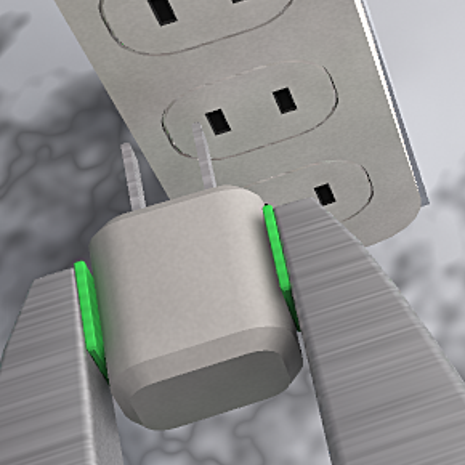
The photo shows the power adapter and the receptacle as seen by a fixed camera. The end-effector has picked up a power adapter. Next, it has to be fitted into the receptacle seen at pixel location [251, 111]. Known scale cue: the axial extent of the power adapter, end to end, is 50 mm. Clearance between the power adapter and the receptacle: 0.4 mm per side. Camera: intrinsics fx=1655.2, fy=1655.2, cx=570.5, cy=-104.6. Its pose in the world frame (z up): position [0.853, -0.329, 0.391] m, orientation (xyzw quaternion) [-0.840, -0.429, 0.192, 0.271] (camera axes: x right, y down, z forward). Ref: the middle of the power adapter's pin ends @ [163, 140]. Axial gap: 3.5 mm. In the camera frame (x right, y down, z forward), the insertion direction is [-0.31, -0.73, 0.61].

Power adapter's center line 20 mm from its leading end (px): [182, 235]
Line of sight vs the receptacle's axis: 56°
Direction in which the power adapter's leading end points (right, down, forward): [-0.31, -0.73, 0.61]
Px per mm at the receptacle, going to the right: 5.5
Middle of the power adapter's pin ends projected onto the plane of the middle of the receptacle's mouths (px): [160, 125]
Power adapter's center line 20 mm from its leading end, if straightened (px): [182, 235]

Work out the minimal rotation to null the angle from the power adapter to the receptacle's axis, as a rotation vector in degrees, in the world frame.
[0, 0, 0]

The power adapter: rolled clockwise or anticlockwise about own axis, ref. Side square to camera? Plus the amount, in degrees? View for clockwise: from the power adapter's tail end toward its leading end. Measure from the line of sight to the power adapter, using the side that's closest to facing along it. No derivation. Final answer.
7° anticlockwise

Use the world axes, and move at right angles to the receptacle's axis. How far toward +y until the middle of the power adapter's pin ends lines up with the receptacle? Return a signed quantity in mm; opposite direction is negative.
+15.2

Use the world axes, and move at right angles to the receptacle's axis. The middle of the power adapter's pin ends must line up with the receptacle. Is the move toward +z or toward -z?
-z

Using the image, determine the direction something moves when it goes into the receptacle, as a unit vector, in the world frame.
[-0.96, 0.28, 0.00]

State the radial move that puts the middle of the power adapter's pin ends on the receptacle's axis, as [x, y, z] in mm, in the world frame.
[4.3, 15.2, -4.8]

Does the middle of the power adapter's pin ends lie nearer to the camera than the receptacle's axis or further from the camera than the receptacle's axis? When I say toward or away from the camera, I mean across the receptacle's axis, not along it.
Nearer

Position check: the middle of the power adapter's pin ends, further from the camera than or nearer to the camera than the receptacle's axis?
Nearer

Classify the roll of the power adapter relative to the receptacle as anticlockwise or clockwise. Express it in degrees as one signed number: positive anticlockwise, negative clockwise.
-3

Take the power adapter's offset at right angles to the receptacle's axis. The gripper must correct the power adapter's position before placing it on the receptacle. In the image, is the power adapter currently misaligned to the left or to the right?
To the left
